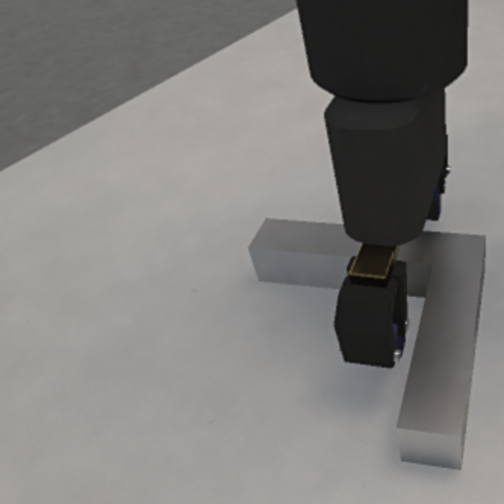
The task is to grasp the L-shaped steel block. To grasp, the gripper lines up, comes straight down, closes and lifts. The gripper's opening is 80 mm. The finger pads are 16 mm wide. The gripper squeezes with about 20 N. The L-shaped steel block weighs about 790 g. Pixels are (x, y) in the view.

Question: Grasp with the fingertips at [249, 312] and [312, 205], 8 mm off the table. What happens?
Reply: It swings in the fingers, since they grip too far from its center of mass.
